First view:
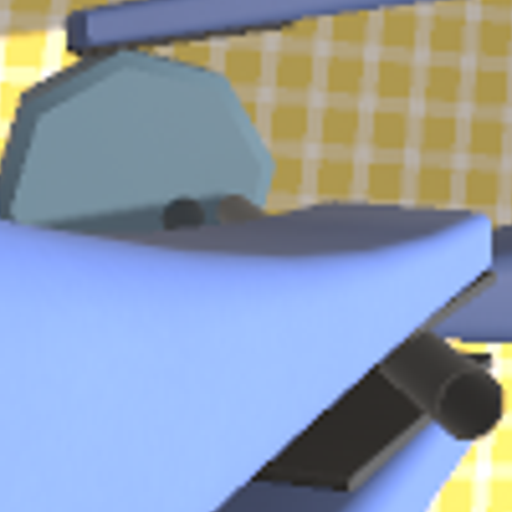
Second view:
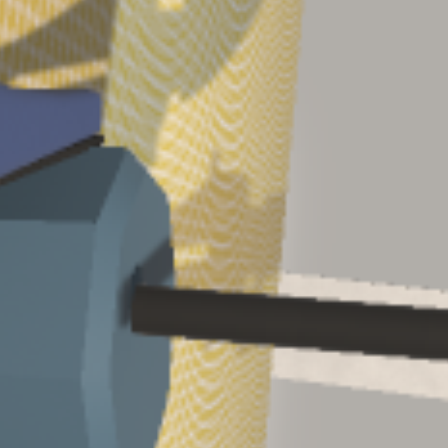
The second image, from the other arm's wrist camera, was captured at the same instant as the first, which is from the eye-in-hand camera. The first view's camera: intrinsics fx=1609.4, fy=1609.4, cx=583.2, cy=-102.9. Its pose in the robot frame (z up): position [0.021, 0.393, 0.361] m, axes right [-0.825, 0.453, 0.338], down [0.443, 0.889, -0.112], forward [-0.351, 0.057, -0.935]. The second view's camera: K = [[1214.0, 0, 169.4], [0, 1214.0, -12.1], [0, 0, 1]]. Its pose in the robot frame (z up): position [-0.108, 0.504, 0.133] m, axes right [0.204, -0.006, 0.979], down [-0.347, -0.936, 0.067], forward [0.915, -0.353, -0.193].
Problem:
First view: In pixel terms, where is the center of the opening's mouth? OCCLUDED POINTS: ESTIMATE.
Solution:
(183, 217)
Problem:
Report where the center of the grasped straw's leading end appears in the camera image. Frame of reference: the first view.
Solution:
(234, 211)
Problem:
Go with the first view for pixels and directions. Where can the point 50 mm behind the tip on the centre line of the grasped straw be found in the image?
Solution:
(285, 253)
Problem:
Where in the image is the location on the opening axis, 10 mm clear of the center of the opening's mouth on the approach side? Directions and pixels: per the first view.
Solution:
(191, 227)
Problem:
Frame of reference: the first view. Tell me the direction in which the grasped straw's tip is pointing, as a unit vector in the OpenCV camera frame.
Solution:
[-0.33, 0.08, 0.94]
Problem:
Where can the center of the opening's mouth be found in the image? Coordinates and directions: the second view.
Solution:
(136, 291)
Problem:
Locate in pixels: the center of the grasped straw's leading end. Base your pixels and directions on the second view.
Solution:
(136, 309)
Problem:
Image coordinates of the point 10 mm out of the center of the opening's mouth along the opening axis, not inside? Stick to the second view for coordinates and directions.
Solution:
(222, 296)
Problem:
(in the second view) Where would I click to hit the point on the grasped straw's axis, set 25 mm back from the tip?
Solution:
(370, 328)
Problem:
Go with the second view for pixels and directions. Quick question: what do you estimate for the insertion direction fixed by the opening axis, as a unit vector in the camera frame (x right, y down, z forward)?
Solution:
[-0.98, 0.00, 0.19]
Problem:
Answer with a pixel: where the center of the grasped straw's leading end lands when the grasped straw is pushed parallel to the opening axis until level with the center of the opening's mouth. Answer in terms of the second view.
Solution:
(120, 308)
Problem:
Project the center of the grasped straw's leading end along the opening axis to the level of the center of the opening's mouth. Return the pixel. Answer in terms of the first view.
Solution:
(232, 209)
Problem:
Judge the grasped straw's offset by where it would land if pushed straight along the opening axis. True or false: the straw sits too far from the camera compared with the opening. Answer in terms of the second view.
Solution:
False
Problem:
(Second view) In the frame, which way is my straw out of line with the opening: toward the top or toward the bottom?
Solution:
bottom
